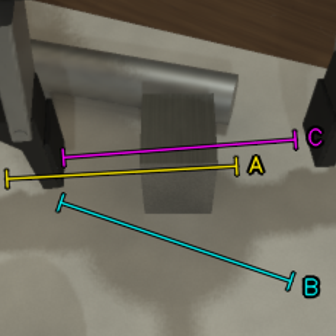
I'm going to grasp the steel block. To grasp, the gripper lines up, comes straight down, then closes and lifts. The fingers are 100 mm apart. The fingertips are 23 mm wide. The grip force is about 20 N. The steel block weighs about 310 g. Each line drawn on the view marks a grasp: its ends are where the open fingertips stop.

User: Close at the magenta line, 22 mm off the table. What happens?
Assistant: It's held firmly, and lifts cleanly.
